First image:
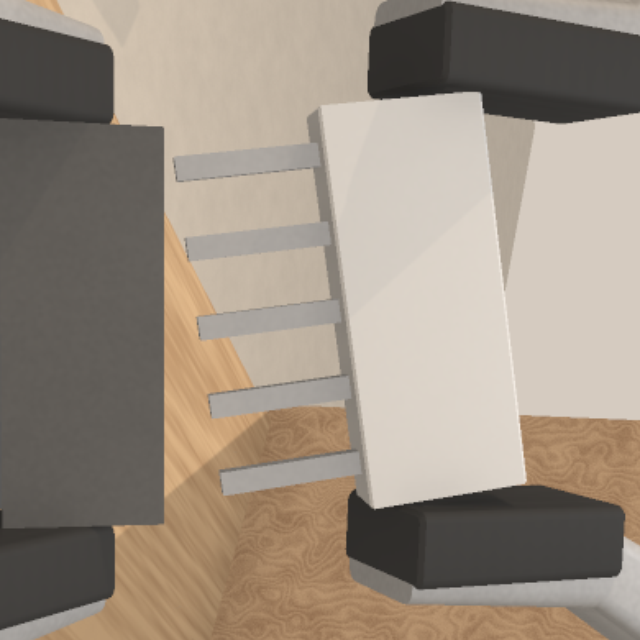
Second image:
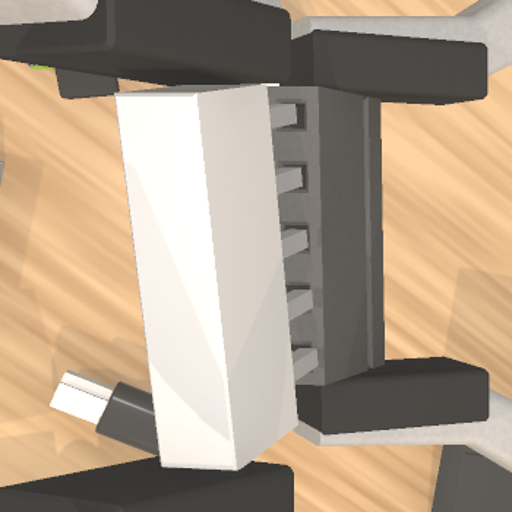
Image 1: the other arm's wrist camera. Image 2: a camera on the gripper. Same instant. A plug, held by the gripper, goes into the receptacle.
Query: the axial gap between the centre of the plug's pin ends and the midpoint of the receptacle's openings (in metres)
0.0035 m
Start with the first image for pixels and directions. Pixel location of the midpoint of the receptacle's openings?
[162, 326]
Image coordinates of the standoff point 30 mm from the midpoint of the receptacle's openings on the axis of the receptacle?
[447, 330]
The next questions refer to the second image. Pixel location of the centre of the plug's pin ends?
[298, 238]
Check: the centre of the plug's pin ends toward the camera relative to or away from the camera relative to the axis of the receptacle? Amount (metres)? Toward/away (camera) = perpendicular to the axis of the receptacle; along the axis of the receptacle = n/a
Toward, 0.0021 m
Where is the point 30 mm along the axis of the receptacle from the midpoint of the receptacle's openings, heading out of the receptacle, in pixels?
[175, 245]
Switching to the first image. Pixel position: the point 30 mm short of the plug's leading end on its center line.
[482, 291]
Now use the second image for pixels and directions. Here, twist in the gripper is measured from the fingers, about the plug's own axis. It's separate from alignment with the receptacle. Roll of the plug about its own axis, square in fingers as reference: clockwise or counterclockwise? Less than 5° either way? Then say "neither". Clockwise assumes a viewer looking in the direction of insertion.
neither
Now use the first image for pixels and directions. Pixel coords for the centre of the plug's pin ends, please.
[198, 328]
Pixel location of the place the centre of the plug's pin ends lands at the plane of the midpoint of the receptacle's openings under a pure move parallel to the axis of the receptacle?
[163, 328]
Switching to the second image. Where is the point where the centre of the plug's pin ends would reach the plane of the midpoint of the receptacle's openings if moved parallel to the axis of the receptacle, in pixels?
[309, 237]
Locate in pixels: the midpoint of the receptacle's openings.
[294, 237]
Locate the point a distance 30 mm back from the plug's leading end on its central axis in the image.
[182, 287]
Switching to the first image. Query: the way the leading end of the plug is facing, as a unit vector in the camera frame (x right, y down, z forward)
[-0.96, 0.15, -0.25]
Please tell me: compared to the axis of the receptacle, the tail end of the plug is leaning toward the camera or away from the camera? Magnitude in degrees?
Toward, 1°
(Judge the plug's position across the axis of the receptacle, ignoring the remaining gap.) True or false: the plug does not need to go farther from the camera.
False
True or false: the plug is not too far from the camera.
True
